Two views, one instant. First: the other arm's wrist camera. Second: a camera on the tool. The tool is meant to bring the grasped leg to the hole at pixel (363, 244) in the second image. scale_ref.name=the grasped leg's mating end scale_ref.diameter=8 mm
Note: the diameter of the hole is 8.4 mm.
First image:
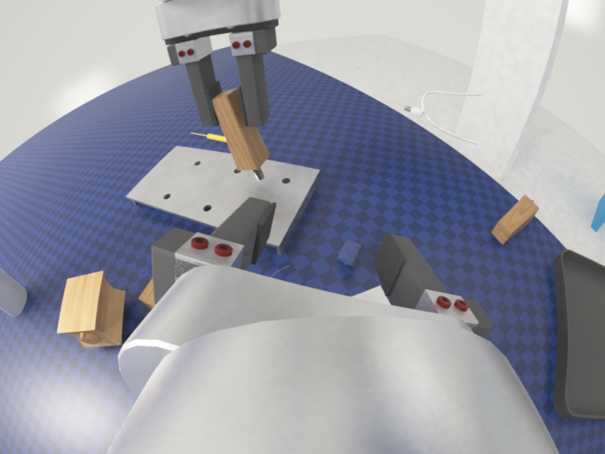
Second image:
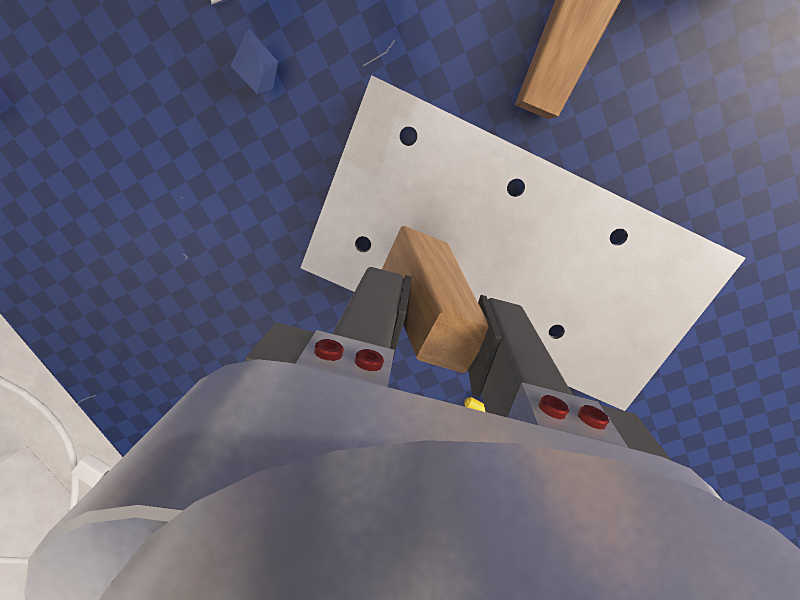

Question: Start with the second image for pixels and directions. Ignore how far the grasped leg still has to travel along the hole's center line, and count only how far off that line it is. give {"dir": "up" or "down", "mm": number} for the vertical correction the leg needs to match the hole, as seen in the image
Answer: {"dir": "down", "mm": 2}

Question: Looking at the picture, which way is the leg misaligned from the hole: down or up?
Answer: Up

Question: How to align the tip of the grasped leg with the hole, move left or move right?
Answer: Left

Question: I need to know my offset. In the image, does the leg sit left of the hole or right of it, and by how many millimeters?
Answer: Right of it, 24 mm

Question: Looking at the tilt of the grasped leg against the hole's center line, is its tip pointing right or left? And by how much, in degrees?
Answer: Left, 12 degrees

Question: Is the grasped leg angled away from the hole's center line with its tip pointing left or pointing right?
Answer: Left

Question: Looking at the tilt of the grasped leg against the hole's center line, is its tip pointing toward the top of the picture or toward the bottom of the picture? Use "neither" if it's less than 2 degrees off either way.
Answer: Up

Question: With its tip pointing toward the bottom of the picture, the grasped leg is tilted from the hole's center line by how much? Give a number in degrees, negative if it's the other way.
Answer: -7

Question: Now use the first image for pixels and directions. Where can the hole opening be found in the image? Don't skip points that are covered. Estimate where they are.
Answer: [286, 180]

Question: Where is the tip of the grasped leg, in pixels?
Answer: [260, 178]

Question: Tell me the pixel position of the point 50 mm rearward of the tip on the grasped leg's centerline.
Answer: [240, 132]

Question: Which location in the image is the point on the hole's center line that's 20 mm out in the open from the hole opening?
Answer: [284, 164]

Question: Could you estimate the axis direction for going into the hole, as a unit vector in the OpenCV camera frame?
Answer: [0.05, 0.63, 0.77]

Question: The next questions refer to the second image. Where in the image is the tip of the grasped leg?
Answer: [408, 244]

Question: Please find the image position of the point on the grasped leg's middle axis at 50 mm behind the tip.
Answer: [429, 289]

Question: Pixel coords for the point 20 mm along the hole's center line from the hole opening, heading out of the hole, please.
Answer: [356, 253]

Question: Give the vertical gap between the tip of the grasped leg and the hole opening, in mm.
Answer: 7 mm

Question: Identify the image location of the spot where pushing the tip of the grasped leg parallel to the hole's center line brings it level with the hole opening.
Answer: [409, 241]

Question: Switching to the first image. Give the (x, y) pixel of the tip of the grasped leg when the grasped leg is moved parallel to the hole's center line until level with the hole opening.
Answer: [261, 184]

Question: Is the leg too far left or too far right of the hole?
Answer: left

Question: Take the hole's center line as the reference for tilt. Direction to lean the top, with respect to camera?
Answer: Toward the camera.

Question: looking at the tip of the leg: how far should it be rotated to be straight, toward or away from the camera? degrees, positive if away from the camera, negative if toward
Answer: +9°
